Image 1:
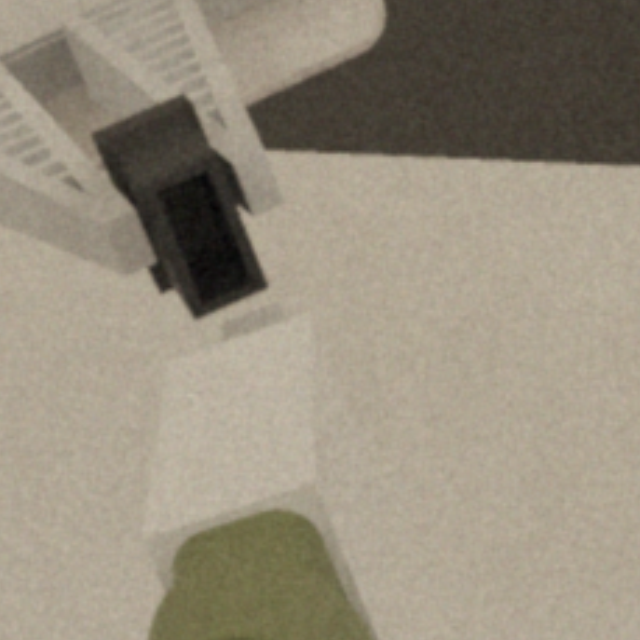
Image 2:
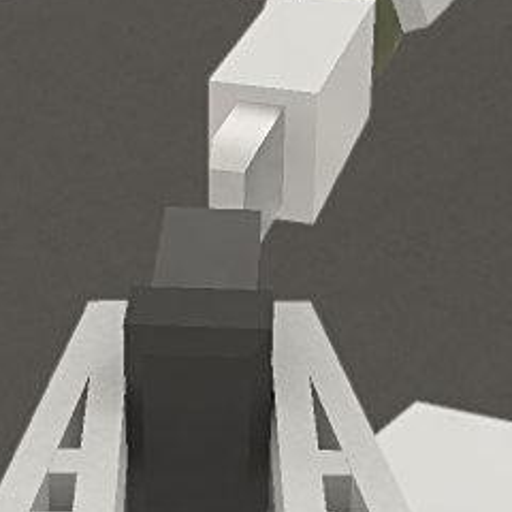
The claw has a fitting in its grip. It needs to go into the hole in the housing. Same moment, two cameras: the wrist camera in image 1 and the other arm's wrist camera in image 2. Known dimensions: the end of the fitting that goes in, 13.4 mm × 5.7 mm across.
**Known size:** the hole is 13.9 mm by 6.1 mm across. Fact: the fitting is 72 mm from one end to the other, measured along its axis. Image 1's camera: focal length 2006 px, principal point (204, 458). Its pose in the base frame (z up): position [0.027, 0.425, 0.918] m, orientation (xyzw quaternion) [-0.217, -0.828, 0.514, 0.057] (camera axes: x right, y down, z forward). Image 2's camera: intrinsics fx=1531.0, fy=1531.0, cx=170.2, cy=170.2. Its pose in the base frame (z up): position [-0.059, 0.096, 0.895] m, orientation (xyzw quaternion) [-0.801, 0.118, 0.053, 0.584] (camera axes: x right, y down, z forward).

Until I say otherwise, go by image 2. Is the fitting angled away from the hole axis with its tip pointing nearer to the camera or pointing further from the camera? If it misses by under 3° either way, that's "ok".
ok
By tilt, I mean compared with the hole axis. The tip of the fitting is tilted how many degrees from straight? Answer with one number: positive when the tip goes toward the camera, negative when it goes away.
-2°
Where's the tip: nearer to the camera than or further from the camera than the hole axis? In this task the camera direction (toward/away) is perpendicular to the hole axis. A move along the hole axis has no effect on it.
further
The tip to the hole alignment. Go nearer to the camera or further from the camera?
nearer
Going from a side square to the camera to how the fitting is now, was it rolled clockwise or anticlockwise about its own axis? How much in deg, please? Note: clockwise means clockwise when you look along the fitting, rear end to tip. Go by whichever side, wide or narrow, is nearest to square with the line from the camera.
clockwise, 28°
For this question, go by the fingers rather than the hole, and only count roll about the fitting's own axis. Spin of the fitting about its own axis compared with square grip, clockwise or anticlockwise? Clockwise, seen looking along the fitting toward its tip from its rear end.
anticlockwise
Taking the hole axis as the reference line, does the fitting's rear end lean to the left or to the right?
right
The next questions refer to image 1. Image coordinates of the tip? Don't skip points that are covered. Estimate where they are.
(276, 358)
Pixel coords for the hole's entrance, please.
(205, 238)
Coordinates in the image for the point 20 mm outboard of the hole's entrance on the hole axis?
(242, 287)
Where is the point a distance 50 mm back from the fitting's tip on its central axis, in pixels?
(269, 609)
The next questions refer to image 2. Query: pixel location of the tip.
(226, 208)
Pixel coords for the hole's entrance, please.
(212, 283)
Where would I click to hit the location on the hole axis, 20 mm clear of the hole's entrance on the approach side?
(222, 192)
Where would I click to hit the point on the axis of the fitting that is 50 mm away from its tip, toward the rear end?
(324, 53)
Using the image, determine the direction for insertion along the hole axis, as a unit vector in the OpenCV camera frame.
[-0.08, 0.43, -0.90]
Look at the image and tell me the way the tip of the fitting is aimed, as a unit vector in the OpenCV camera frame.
[-0.31, 0.42, -0.85]
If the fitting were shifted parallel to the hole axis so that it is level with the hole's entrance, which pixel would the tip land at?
(214, 332)
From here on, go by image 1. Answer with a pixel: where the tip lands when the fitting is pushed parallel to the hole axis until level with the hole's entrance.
(222, 283)
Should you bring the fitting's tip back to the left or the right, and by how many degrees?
The left, 13°
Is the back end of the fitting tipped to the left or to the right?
left
